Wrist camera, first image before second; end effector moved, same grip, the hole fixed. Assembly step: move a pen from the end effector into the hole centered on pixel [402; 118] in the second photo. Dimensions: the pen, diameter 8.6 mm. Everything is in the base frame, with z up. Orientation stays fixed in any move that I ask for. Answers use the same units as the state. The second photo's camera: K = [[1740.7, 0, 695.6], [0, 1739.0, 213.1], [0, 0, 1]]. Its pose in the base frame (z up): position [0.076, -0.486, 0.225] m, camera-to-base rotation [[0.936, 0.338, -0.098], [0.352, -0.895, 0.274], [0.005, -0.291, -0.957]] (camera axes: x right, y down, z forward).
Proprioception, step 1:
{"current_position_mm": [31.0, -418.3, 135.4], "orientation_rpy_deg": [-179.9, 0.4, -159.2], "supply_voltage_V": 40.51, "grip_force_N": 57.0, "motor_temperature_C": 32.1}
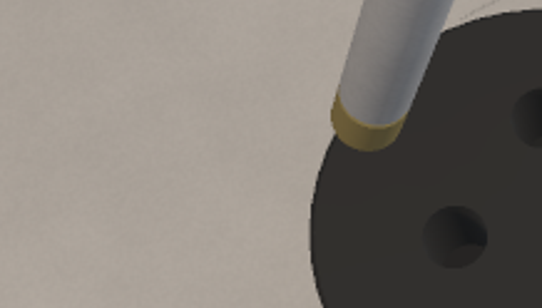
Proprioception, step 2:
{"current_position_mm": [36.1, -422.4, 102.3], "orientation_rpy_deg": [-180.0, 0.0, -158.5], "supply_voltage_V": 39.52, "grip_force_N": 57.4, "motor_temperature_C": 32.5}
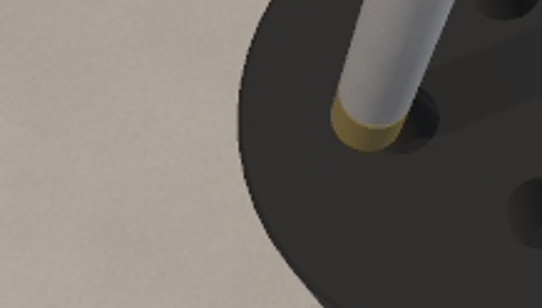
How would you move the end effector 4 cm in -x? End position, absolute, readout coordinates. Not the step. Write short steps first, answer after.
Now at [36.1, -422.4, 102.3]
Move by [-40.0, 0.0, 0.0]
x: 36.1 - 40.0 = -3.9
y: -422.4 + 0.0 = -422.4
z: 102.3 + 0.0 = 102.3
Final answer: [-3.9, -422.4, 102.3]
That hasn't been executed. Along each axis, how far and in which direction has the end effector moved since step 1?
[5.1, -4.1, -33.1]
